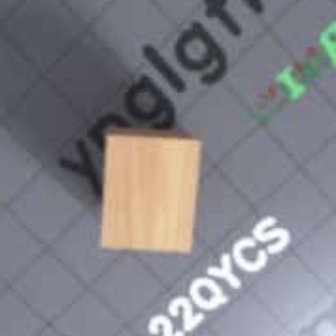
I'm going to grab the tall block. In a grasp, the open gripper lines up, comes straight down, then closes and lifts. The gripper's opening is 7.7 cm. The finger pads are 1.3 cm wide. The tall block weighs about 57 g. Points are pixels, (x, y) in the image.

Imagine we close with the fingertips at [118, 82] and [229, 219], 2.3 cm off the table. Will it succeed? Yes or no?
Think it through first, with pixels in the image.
Way in: clear.
The fingers overlap it by 4.2 cm from their tips.
They meet a corner or a slope.
That's too steep for friction to hold.
Answer: No
